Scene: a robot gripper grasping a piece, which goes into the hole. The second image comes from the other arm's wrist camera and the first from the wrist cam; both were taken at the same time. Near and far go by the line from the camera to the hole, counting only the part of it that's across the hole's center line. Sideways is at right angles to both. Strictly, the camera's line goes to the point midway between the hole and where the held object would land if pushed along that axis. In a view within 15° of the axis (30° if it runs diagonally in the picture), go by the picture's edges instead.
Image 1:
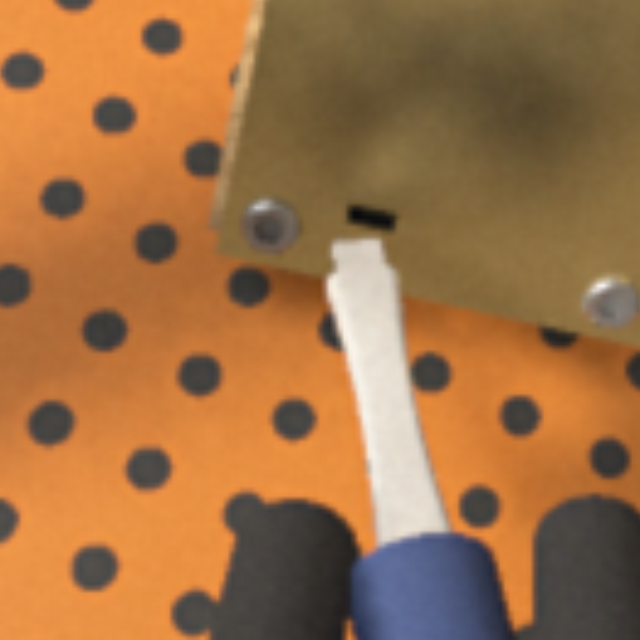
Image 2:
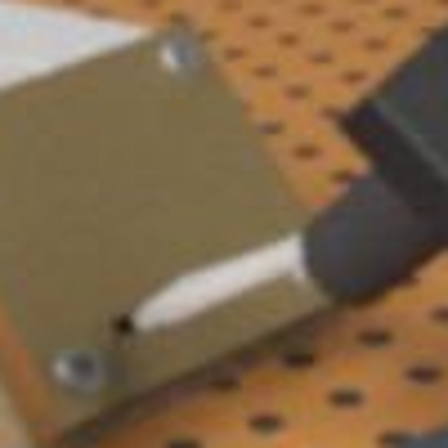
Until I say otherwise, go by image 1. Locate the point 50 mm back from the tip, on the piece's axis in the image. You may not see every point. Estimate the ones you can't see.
(431, 624)
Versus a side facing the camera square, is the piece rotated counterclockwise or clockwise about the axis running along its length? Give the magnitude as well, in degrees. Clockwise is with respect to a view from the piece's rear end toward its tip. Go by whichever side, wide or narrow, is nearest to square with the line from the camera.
Unclear from this view: probably between 27 degrees clockwise and 2 degrees counterclockwise. I'd look again from closer, or from another side.
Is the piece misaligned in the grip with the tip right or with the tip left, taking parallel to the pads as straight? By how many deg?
Left, 12 degrees
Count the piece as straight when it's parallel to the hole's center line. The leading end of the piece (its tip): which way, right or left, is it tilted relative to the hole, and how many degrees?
Left, 15°
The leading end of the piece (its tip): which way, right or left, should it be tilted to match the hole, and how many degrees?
Right, 15°
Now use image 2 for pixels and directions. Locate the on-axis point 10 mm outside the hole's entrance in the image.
(162, 292)
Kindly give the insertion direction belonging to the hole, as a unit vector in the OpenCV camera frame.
[-0.33, 0.49, 0.81]
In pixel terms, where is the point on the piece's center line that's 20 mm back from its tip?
(259, 268)
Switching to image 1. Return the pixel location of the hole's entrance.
(371, 218)
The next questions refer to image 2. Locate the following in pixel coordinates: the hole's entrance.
(130, 322)
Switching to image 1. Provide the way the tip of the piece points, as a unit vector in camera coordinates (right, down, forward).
[-0.25, -0.64, 0.73]
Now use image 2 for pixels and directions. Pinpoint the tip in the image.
(146, 314)
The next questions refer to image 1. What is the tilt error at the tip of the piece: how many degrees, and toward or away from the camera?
12° toward the camera
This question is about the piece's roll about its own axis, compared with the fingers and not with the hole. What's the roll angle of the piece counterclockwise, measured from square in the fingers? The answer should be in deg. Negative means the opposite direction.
-4
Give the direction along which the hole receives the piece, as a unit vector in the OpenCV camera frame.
[-0.05, -0.43, 0.90]
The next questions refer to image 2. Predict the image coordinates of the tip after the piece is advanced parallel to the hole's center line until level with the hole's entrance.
(128, 331)
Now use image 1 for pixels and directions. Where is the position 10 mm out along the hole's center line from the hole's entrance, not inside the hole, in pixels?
(363, 258)
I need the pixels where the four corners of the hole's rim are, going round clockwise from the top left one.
(349, 203), (398, 214), (393, 233), (344, 222)
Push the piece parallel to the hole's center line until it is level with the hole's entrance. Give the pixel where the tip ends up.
(360, 223)
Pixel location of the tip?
(356, 247)
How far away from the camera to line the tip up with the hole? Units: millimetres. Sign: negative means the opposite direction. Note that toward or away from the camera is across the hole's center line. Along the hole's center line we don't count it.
-0.9
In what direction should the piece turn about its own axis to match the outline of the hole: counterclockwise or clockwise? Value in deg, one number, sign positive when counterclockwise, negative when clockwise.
-13
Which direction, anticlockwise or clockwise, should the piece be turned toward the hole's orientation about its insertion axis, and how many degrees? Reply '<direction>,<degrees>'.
clockwise,13
